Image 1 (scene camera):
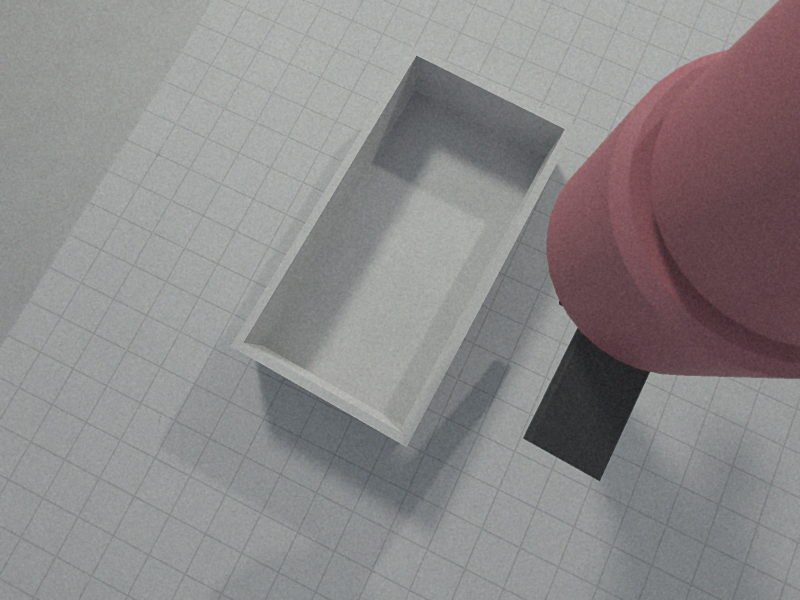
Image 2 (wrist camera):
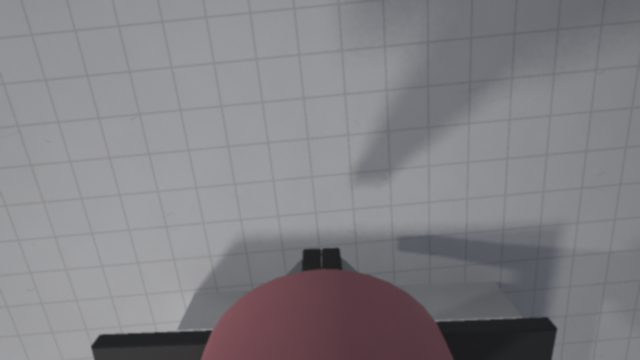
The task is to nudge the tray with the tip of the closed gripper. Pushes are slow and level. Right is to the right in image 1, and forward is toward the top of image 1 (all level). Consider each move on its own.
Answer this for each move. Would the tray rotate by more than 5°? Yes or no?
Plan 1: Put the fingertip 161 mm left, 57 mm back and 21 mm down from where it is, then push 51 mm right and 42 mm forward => No
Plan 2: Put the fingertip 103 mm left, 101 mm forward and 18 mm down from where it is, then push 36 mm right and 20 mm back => Yes
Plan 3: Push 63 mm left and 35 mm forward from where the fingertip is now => Yes
